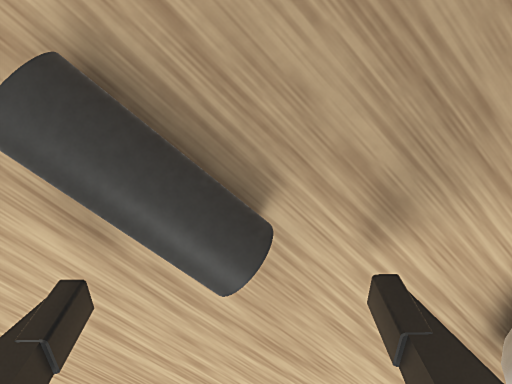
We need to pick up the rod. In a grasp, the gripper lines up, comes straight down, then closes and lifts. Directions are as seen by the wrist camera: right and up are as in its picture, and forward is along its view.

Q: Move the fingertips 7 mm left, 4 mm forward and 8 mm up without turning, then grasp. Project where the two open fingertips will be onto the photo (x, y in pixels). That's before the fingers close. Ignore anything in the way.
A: [75, 270] and [345, 266]

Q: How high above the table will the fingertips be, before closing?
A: 17 mm

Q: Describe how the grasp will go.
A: It slips out as the fingers close.
